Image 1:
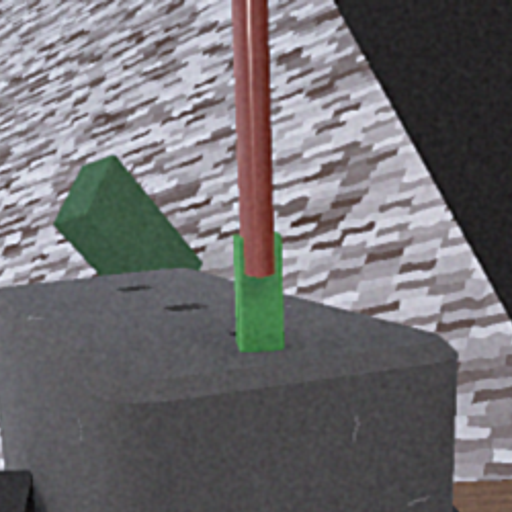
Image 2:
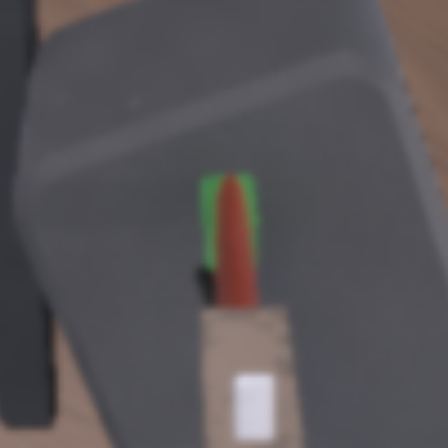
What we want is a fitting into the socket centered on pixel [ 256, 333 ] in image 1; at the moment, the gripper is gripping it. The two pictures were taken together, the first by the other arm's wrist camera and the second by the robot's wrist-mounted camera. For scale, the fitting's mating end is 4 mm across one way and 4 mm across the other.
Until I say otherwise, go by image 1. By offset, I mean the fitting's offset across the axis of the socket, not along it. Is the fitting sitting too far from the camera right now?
No
